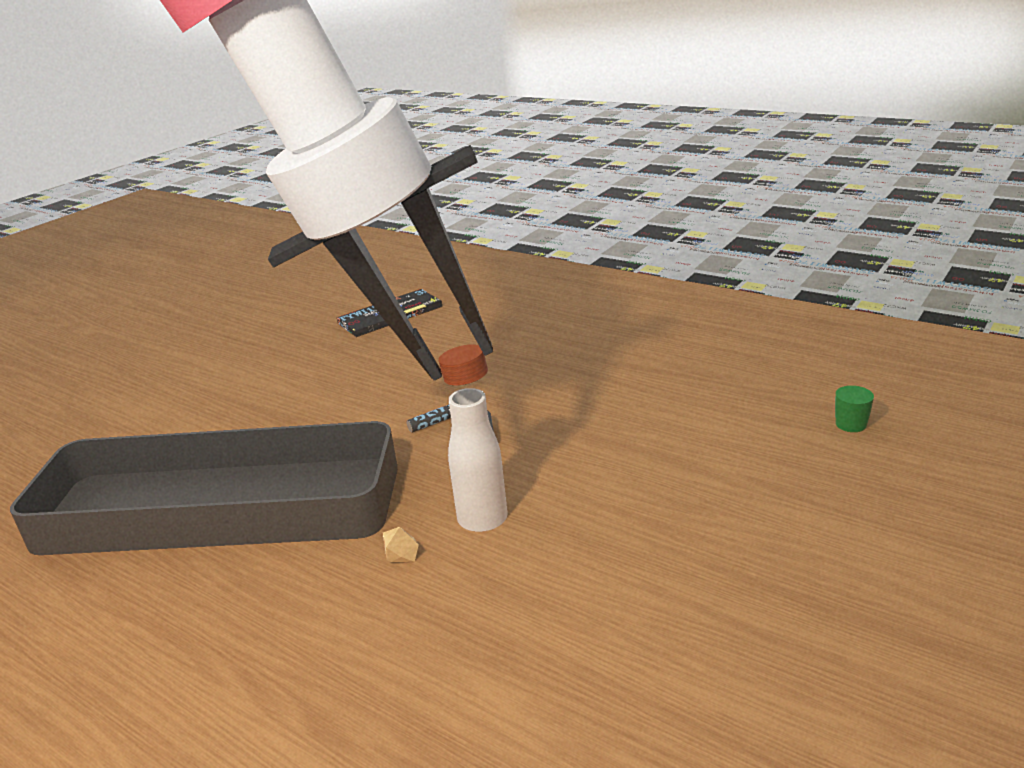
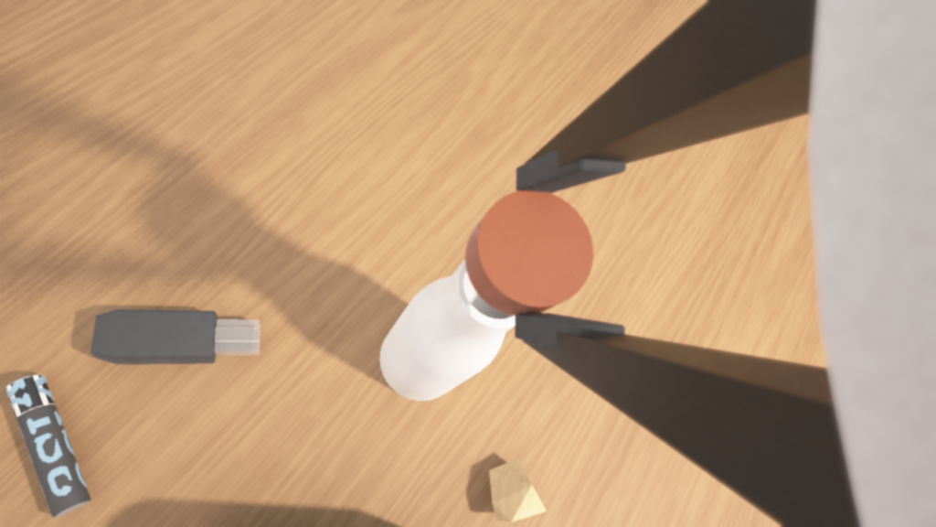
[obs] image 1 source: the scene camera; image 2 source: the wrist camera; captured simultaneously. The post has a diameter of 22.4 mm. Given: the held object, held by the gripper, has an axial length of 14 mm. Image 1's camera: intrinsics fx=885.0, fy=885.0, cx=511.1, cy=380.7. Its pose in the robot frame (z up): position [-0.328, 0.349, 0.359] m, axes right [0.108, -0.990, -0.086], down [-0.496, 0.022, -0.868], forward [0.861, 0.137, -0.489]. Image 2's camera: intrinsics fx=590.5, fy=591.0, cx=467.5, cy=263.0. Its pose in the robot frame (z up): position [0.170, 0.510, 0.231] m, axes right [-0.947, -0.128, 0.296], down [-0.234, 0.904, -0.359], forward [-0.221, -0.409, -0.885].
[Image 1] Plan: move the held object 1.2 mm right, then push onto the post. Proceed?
Not yet. That move goes the wrong way. Tilt the held object's rear end 7 degrees right and 5 degrees toward the camera, pivoting on its leading end. Shift the held object 1.2 mm left. Then push it straight on.
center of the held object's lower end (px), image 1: [466, 374]
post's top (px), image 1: [467, 397]
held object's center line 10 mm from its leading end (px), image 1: [462, 360]
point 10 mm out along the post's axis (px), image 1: [465, 382]
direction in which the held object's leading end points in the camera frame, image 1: [0.22, 0.88, 0.42]
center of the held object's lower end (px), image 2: [518, 261]
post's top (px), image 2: [496, 286]
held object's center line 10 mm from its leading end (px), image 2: [531, 251]
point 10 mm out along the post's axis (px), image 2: [509, 273]
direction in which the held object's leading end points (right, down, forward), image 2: [-0.22, 0.24, 0.95]
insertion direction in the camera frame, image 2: [-0.30, 0.36, 0.89]
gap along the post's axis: 15.5 mm
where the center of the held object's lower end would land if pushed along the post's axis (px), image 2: [497, 282]
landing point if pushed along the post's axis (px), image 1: [469, 397]
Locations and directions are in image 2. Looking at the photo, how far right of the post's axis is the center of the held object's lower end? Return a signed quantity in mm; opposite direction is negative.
+0.2
